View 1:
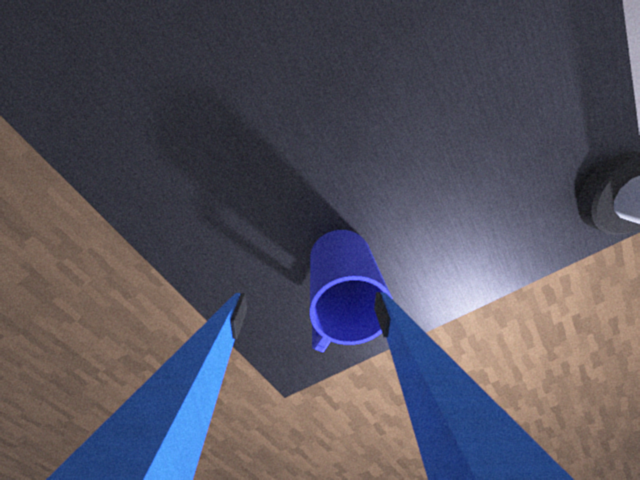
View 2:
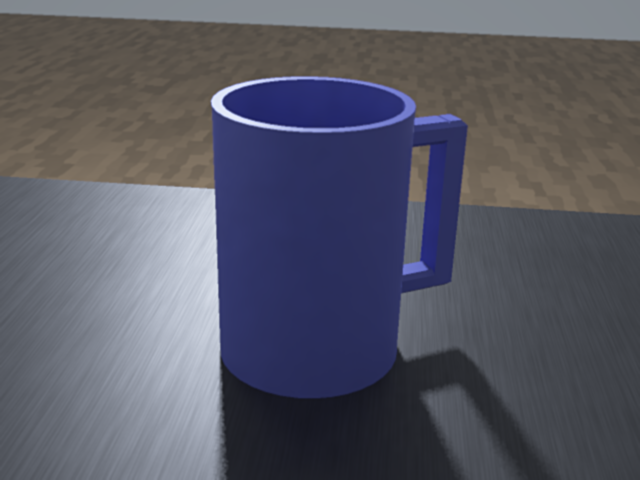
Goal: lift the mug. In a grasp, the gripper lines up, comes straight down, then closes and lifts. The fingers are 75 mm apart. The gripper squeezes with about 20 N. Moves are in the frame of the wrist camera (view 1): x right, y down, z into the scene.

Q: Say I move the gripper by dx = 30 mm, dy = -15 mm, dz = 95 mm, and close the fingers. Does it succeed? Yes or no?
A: No
